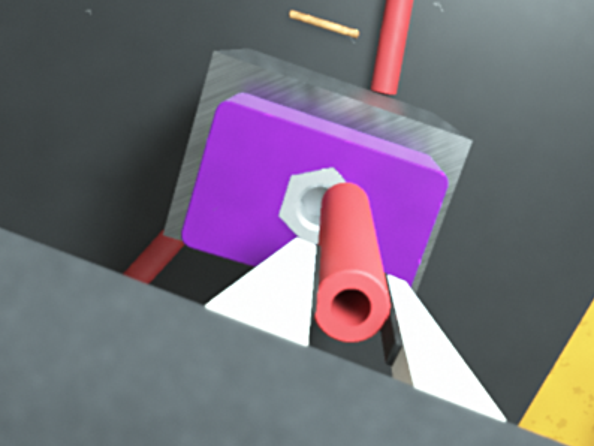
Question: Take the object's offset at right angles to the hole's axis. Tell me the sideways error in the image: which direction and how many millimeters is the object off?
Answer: Right, 9 mm
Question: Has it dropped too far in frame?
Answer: No
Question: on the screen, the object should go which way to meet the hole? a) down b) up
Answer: a
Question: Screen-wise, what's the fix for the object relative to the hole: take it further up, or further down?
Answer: Take it further down on the screen.
